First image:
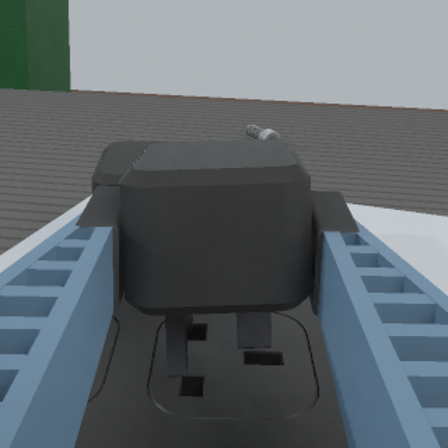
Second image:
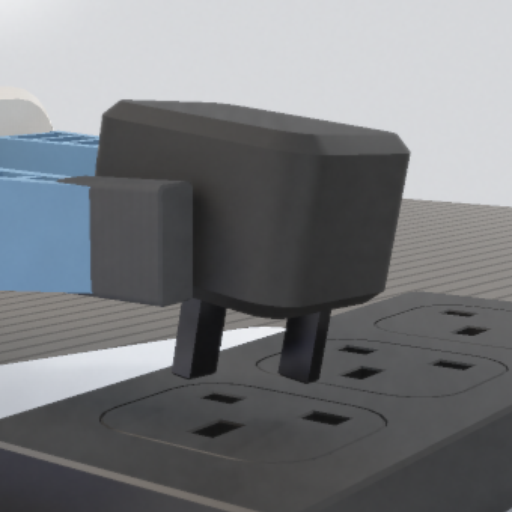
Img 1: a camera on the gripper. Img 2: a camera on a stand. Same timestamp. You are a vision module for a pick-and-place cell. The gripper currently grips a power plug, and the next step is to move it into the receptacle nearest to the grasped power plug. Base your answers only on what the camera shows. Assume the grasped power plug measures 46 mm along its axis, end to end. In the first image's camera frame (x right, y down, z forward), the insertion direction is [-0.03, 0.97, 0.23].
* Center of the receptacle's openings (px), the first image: [232, 357]
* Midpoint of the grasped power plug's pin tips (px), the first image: [222, 346]
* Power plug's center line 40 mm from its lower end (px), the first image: [216, 177]
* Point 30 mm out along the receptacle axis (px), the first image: [236, 244]
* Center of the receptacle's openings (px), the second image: [241, 418]
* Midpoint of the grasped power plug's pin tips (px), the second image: [218, 368]
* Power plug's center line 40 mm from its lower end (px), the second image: [252, 150]
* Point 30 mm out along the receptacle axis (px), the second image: [242, 251]
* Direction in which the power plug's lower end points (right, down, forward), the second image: [-0.11, 0.96, 0.25]
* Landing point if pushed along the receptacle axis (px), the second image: [218, 408]
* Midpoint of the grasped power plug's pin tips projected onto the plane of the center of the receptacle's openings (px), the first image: [221, 374]

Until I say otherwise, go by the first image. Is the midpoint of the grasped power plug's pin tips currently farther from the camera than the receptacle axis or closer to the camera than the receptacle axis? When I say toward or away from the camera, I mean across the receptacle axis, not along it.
Closer

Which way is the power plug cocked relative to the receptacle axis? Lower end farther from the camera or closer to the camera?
Closer

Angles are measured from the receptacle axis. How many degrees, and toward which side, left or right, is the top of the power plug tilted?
3 degrees, left

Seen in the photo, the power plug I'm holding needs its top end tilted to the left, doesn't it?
No

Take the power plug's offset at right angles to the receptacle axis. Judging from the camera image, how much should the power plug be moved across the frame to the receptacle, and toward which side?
2.7 mm toward the right

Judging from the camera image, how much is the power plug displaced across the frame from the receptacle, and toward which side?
2.7 mm toward the left

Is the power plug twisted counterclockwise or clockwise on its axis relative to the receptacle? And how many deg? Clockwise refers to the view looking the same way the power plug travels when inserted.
0 degrees
